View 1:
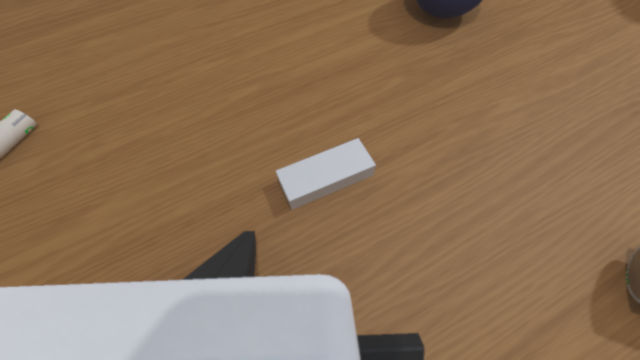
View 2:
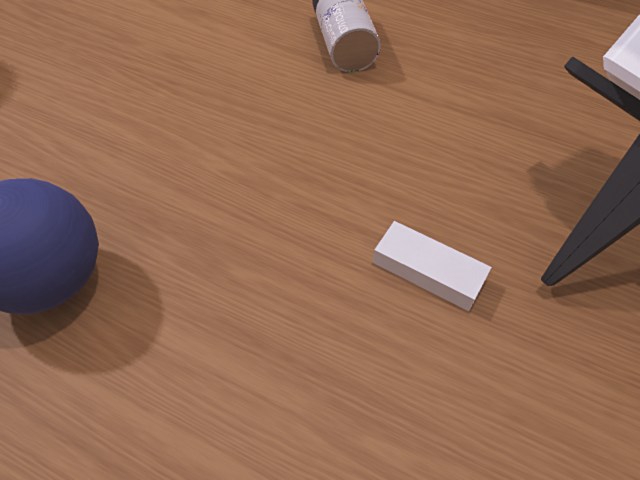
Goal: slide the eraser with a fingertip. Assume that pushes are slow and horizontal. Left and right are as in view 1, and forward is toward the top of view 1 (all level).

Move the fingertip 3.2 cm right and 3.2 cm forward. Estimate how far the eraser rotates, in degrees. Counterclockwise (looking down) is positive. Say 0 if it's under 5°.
0

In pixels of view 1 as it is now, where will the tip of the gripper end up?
[313, 182]
